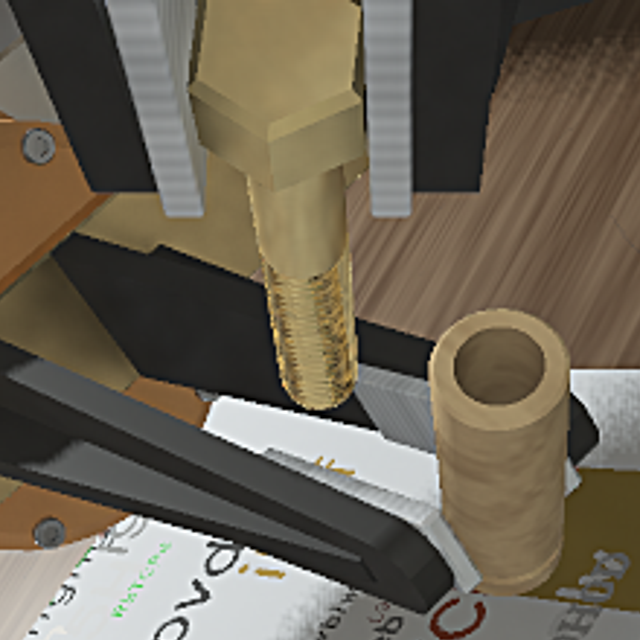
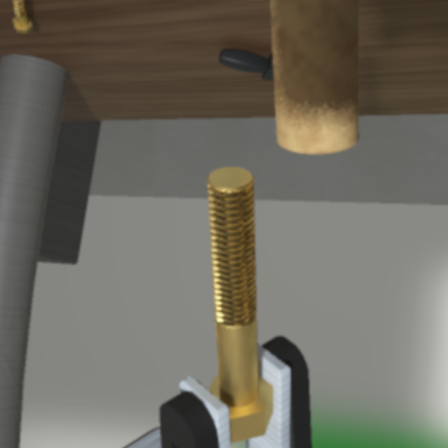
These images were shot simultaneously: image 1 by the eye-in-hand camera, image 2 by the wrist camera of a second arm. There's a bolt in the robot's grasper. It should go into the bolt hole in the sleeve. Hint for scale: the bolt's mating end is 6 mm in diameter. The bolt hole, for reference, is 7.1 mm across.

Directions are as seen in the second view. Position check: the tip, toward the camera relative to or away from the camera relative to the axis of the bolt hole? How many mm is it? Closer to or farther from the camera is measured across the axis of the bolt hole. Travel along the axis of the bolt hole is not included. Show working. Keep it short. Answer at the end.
The second view: tip at (230, 177), bolt hole at (317, 141)
The first view: tip at (319, 375), bolt hole at (499, 366)
Let g be the gap along the axis, d the offset away from the second view's camera, and s the offset to the right in the second view
s ≈ -11.5 mm
In the second view it looks 4.2 mm out along the axis: 0.95 g - 0.31 d - 0.02 s = 4.2
In the first view it looks -13.8 mm across the axis (right is positive): 0.62 d + 0.79 s = -13.8
Solving: g = 1.7 mm, d = -7.6 mm
Answer: Toward, 7.6 mm
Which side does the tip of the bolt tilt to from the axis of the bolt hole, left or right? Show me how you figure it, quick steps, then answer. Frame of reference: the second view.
Tip at (230, 177)
30 mm back along its center line: (237, 356)
If it were straight, that would be at (245, 377)
The difference has a component of 8.6 px left
At about 7.05 px/mm, that's 8.6 / 7.05 = 1.2 mm
Its back end leans asin(1.2 / 30) = 2° that way, so its tip points right
Answer: Right
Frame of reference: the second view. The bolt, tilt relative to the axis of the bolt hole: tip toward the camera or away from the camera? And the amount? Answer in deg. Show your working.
Tip at (230, 177)
30 mm back along its center line: (237, 356)
If it were straight, that would be at (245, 377)
The difference has a component of 18.8 px away from the camera
At about 4.0 px/mm, that's 18.8 / 4.0 = 4.7 mm
Its back end leans asin(4.7 / 30) = 9° that way, so its tip points toward the camera
Answer: Toward, 9°
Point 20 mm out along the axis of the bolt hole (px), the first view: (494, 203)
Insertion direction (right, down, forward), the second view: [-0.01, -0.91, -0.41]
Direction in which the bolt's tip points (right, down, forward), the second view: [0.05, -0.84, -0.55]
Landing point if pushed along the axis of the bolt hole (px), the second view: (229, 164)
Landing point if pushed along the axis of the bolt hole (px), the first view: (322, 387)
